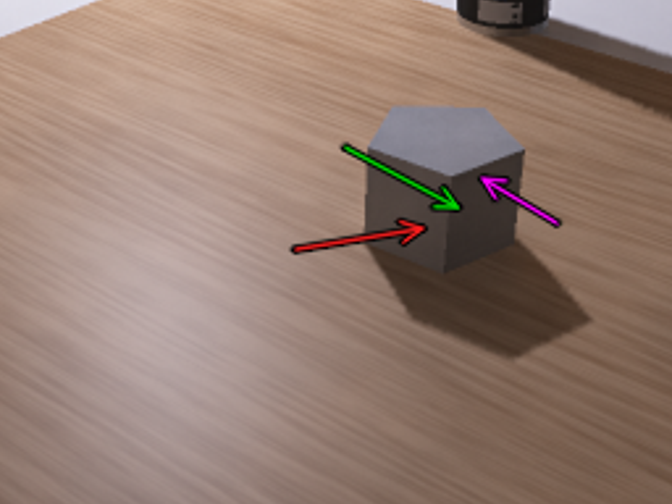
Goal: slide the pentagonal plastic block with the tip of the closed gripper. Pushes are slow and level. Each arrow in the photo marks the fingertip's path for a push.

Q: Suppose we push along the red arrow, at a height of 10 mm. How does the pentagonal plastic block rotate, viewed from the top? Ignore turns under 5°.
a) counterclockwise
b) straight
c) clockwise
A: a

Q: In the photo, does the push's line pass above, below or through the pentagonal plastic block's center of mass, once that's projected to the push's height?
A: Below it

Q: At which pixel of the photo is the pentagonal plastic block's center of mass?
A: (440, 184)

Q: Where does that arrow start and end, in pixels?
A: From (295, 249) to (422, 228)
